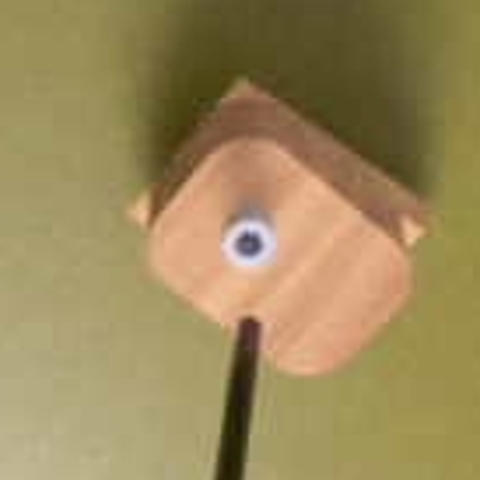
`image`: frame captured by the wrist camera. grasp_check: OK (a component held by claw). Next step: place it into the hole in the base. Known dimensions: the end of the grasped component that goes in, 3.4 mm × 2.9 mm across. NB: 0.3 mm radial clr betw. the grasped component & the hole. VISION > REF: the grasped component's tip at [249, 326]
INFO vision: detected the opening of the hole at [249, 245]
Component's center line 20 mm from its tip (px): [238, 409]
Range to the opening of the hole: 19.6 cm
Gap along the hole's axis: 10.0 mm
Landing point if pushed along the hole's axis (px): [247, 287]
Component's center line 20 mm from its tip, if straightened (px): [254, 413]
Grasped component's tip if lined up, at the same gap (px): [251, 283]
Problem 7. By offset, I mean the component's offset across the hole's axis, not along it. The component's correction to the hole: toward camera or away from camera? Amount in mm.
Toward camera, 6.1 mm.
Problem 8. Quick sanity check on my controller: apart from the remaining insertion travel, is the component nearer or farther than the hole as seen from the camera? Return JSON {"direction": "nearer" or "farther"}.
{"direction": "farther"}
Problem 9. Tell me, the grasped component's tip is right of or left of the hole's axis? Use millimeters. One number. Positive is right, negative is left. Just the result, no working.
-0.5
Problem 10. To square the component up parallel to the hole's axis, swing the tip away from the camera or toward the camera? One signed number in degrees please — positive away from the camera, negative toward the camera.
-2
